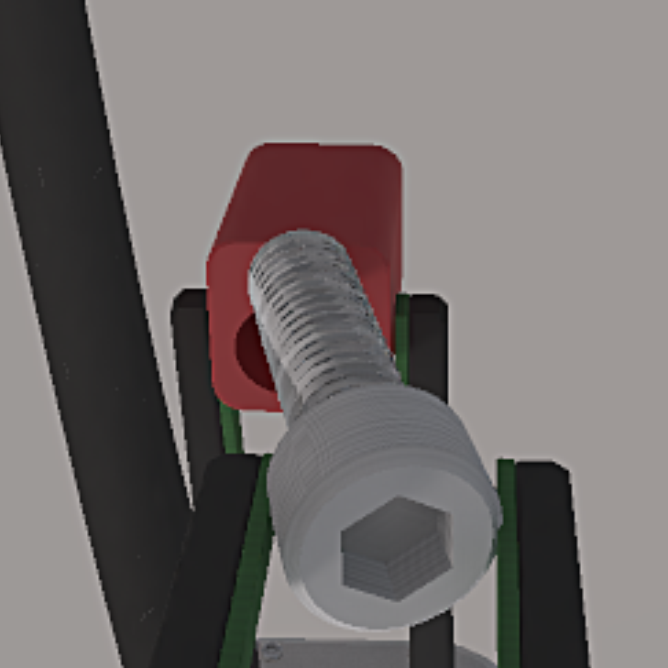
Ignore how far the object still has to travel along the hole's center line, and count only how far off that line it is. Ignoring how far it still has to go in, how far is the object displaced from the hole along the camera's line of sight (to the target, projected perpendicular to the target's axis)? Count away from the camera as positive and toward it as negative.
-15 mm

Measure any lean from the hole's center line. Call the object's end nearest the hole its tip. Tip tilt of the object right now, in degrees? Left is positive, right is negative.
+15.3°

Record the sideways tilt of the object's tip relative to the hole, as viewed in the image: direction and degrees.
Left, 15.3°

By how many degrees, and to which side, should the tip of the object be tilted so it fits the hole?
15.3° to the right
